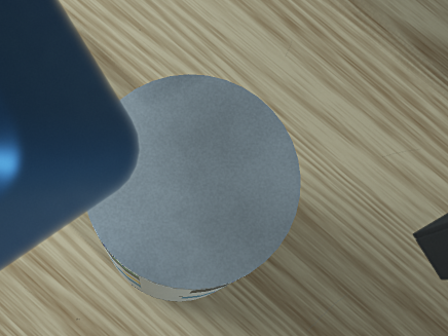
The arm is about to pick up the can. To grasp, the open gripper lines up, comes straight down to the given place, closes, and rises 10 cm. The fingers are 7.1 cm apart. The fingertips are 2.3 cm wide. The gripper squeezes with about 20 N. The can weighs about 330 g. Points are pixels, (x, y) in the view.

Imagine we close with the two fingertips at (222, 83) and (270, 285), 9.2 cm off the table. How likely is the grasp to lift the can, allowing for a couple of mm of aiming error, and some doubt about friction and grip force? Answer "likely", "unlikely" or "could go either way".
likely
